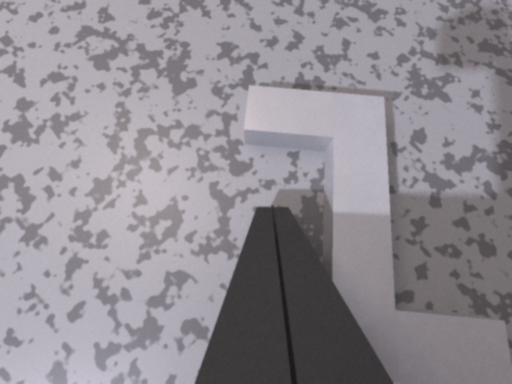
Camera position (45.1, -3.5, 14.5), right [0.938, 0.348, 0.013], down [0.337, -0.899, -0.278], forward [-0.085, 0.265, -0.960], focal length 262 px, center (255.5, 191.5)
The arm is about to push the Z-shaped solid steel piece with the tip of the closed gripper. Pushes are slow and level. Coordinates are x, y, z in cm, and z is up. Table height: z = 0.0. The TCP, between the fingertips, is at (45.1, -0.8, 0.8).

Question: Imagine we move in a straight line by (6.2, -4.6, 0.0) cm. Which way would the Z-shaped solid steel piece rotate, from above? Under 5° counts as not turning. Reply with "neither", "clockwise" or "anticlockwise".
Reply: anticlockwise

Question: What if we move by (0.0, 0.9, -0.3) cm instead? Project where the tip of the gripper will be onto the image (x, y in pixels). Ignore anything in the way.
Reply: (276, 204)

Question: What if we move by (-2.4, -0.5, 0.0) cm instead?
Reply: (225, 210)
